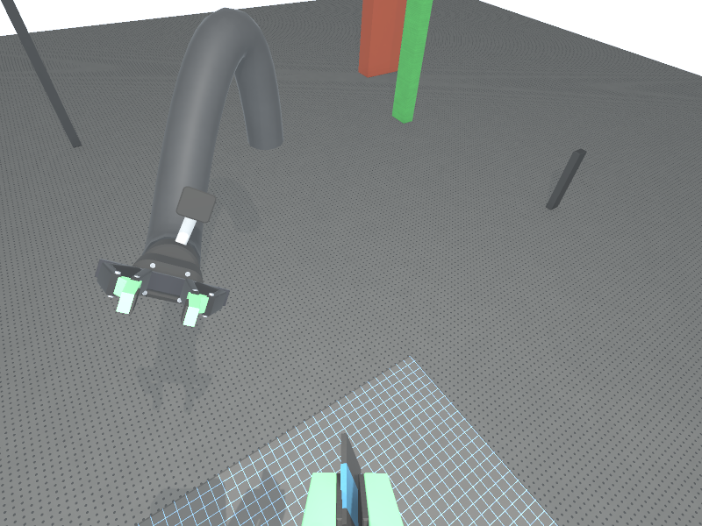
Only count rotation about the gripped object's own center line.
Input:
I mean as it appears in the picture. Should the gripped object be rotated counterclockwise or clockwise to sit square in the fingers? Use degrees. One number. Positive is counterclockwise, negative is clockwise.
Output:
-16
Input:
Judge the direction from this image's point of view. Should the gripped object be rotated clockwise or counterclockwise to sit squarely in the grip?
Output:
clockwise
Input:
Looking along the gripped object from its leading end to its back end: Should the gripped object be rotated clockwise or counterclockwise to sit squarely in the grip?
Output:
counterclockwise
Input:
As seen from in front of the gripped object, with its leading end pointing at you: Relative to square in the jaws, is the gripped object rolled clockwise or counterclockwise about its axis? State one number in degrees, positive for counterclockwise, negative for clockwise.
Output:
-16
